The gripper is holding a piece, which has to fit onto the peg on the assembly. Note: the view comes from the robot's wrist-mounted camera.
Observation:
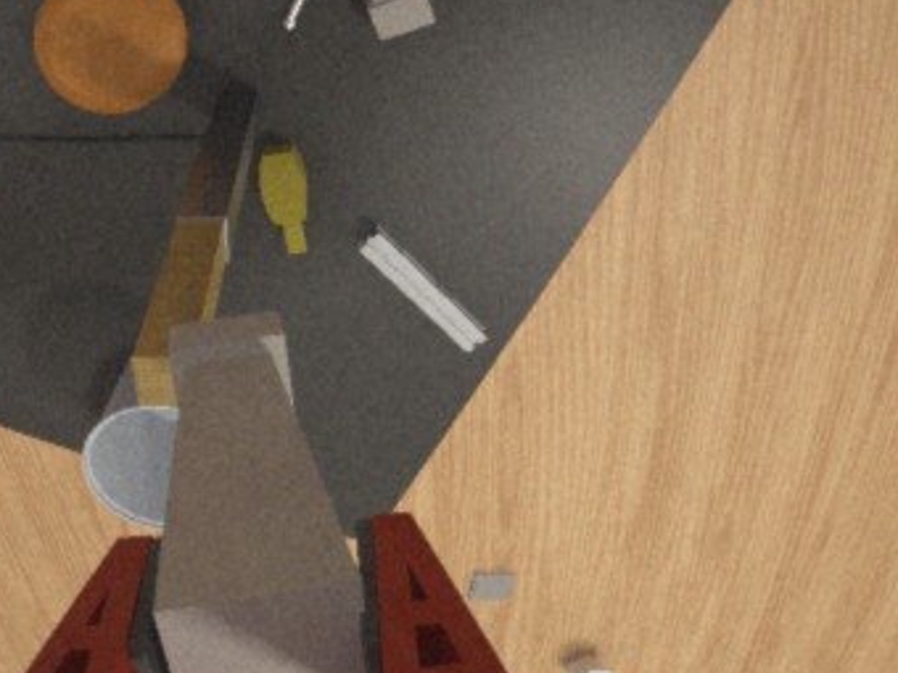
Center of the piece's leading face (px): (230, 367)
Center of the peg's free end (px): (164, 382)
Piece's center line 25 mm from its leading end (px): (239, 435)
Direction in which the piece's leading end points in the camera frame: [-0.18, -0.47, 0.87]
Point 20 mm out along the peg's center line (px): (148, 452)
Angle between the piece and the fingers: 10°
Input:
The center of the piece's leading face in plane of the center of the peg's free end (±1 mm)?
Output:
No
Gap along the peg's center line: 6 mm
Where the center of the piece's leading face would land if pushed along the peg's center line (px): (233, 347)
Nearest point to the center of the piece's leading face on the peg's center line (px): (159, 403)
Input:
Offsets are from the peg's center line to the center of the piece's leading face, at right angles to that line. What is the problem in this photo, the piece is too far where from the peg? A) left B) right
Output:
B
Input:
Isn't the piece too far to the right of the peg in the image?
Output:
Yes
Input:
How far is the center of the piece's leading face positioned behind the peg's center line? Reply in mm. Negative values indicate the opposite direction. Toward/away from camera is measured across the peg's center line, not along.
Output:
-11
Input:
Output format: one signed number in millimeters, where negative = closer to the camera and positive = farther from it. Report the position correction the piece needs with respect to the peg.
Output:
11
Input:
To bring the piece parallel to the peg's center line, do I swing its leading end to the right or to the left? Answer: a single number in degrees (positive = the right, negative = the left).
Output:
6
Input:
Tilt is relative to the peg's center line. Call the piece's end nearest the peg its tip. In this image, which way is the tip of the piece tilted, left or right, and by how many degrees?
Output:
Left, 6 degrees
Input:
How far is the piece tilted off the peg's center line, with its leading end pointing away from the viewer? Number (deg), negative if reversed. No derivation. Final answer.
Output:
13
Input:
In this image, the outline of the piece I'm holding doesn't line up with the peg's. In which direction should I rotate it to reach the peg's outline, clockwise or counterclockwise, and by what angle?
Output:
Clockwise, 6°.
